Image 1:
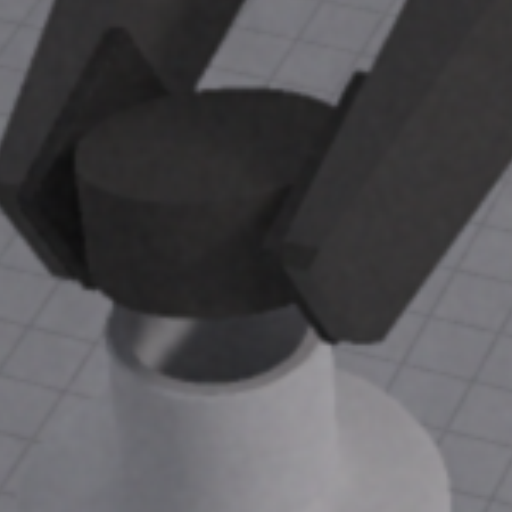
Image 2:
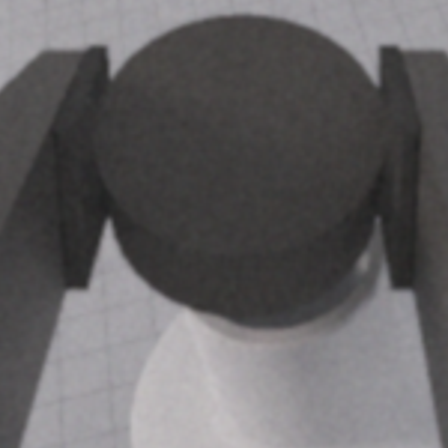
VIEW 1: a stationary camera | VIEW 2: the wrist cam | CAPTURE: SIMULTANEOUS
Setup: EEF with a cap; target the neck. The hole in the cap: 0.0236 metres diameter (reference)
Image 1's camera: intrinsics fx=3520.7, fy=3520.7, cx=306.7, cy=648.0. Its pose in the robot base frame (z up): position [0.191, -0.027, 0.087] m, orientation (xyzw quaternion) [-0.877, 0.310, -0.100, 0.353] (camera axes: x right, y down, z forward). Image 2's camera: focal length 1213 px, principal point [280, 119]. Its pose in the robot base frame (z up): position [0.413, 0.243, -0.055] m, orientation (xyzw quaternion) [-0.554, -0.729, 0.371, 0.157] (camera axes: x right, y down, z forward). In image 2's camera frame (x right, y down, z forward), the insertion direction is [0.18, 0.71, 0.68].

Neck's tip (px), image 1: [216, 321]
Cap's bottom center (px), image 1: [226, 258]
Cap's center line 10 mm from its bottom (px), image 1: [215, 166]
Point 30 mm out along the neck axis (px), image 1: [197, 86]
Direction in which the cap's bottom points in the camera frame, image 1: [0.09, 0.84, 0.53]
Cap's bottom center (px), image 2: [243, 197]
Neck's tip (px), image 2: [280, 257]
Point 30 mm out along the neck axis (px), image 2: [219, 43]
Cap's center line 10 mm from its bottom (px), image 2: [241, 141]
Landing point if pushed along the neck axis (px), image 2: [261, 257]
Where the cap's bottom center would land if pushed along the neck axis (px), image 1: [231, 330]
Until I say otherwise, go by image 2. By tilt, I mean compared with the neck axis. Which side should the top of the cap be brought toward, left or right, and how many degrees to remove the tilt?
Left, 8°
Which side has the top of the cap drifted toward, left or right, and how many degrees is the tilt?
Right, 8°
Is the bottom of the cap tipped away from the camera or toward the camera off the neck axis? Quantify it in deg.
Away, 13°
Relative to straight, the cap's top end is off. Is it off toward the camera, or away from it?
toward
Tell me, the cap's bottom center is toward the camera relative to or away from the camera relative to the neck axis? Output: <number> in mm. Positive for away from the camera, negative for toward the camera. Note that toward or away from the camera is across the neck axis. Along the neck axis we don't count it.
1
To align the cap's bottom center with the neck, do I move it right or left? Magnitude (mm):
Right, 2 mm
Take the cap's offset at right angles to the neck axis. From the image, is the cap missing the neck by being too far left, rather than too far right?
Yes
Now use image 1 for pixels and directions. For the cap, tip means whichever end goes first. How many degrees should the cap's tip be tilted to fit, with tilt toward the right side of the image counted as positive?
-2°
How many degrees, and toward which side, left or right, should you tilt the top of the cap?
2 degrees, right
